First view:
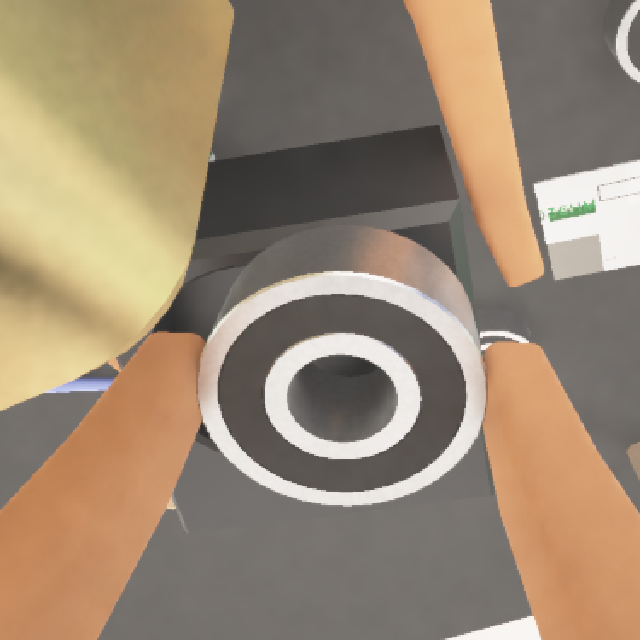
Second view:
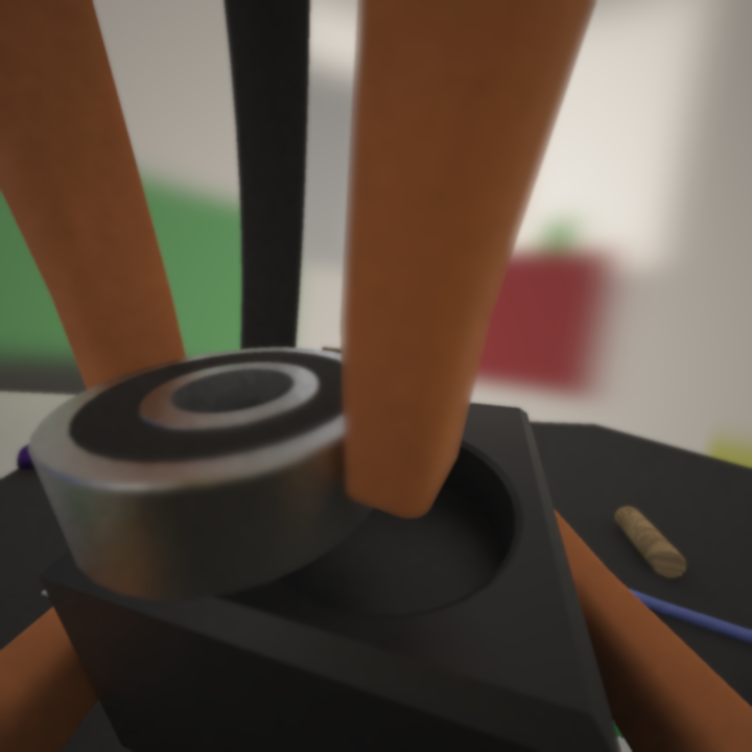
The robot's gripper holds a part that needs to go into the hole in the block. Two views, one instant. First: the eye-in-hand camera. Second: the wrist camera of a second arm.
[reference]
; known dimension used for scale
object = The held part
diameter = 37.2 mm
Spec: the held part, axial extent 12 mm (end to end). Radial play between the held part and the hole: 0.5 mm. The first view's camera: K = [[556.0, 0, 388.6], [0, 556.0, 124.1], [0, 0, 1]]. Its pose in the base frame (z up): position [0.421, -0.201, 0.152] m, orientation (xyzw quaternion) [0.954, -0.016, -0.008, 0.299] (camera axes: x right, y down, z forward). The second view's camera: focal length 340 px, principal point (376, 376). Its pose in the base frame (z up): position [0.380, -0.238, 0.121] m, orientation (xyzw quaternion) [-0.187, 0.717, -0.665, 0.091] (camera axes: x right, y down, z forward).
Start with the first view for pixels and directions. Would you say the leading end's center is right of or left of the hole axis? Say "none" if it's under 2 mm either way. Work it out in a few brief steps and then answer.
Leading end at (348, 338), hole at (264, 369)
Gap along the axis ≈ 6.2 mm
Pushed straight in, it lands at (351, 311)
Its miss has a component of 73.3 px right
Scale that way ≈ 6.24 px/mm
Offset = 73.3 / 6.24 = 11.7 mm
Final answer: Right
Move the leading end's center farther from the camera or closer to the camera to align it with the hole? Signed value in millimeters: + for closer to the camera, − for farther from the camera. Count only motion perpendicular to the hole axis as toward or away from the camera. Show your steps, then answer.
The first view: leading end at (348, 338), hole at (264, 369)
The second view: leading end at (249, 467), hole at (381, 485)
Let g be the gap along the axis, d the offset away from the first view's camera, and s the offset to the right in the first view
s ≈ 11.7 mm
In the first view it looks -6.7 mm out along the axis: 0.69 g + 0.73 d - 0.06 s = -6.7
In the second view it looks -17.9 mm across the axis (right is positive): 0.61 d - 0.79 s = -17.9
Solving: g = 6.3 mm, d = -14.2 mm
Final answer: -14.2
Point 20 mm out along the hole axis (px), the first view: (231, 482)
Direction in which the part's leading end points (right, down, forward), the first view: [0.00, -0.31, 0.95]
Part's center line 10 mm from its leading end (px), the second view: (237, 399)
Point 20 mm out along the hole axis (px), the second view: (381, 359)
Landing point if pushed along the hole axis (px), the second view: (255, 504)
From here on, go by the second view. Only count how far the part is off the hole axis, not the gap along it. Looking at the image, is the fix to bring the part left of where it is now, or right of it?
The fix is to bring it right.
